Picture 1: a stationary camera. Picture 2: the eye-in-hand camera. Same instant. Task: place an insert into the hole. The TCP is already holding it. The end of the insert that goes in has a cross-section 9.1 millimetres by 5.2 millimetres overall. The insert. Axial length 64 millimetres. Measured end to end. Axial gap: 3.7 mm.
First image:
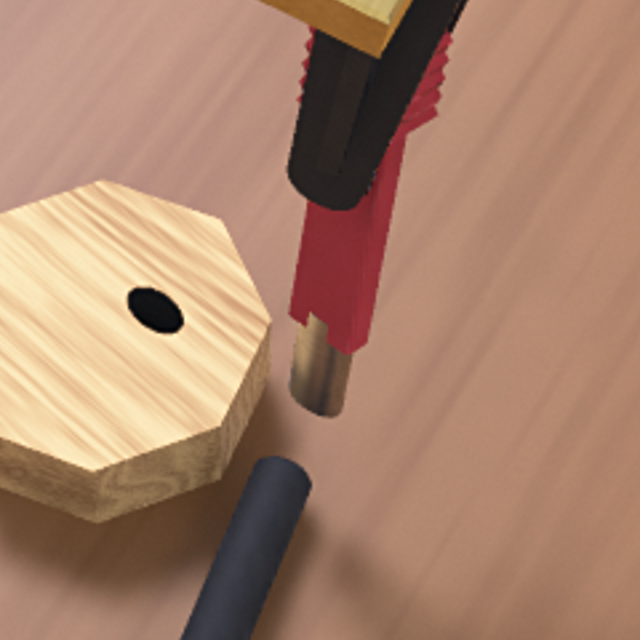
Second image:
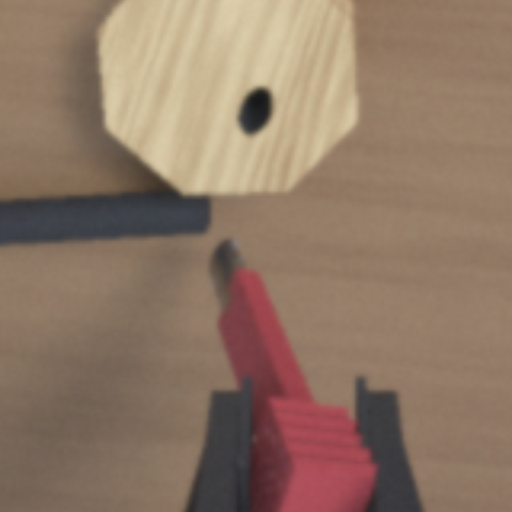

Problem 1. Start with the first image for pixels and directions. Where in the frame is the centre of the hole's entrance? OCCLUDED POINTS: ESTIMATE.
(155, 310)
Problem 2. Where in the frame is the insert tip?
(315, 399)
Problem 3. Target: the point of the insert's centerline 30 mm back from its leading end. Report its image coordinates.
(344, 234)
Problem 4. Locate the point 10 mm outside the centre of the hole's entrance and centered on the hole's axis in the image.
(153, 271)
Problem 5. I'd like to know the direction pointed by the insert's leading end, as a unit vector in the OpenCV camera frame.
[-0.11, 0.79, 0.60]
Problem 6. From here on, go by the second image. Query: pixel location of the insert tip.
(223, 260)
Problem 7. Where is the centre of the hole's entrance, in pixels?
(255, 111)
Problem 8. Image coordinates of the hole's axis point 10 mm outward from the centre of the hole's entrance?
(251, 134)
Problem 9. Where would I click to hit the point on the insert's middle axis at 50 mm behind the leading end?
(292, 441)
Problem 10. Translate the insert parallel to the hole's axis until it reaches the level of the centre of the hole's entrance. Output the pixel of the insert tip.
(225, 249)
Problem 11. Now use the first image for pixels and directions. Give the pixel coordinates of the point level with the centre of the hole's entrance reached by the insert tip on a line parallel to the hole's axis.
(314, 413)
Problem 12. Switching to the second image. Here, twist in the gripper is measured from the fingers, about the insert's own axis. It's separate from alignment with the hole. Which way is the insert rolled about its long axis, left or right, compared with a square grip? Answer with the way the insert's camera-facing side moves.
Right
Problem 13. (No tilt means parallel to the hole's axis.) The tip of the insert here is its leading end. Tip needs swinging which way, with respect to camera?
Toward the camera.
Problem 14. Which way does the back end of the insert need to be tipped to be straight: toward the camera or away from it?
The back end needs to be tipped away from the camera.
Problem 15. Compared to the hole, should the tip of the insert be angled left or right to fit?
Right.
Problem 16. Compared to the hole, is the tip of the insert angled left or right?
Left.
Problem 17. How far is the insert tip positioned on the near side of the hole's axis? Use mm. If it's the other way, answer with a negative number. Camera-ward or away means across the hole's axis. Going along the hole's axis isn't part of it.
-28.4
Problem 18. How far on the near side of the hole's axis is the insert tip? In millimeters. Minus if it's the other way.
-28.4
